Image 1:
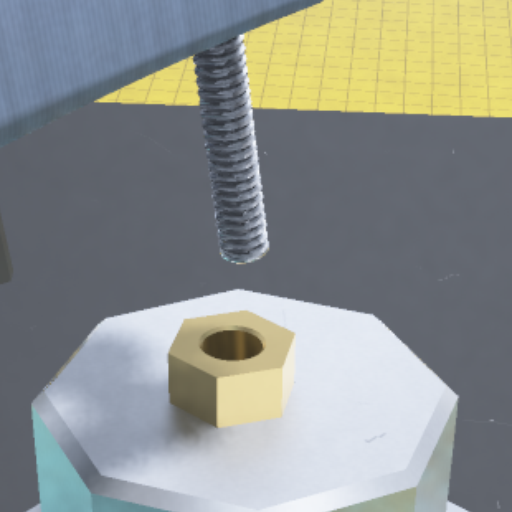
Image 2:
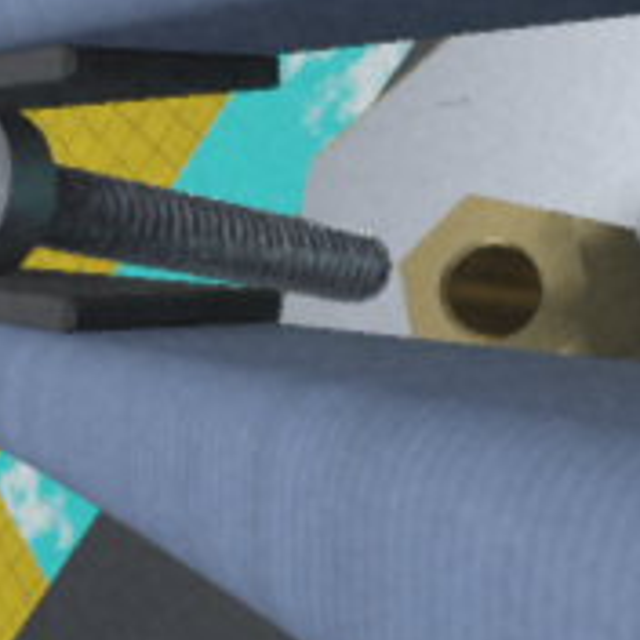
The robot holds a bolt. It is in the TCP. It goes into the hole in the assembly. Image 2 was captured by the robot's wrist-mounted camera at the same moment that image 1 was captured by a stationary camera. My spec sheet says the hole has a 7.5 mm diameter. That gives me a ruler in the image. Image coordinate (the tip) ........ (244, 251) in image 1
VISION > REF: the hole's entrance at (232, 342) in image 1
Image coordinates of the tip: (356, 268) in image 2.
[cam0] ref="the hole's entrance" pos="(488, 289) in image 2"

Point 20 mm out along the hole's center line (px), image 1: (232, 193)
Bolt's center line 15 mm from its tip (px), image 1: (229, 136)
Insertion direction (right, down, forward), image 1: [-0.03, 0.77, 0.63]
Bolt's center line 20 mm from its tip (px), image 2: (182, 233)
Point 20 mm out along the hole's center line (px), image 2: (298, 255)
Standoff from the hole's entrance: 12.2 mm
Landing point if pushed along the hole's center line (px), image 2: (468, 287)
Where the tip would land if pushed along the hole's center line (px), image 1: (243, 339)
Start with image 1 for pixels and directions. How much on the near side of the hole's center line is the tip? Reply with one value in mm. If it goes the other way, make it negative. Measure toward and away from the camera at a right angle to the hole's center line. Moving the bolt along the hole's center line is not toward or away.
-0.8
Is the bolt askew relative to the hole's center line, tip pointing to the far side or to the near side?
Far side
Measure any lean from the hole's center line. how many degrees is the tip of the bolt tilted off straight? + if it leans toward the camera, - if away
-4°
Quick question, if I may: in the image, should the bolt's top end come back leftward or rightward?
It should come back 7° rightward.
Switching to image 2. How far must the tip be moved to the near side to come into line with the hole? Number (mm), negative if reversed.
1.6
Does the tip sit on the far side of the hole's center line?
Yes
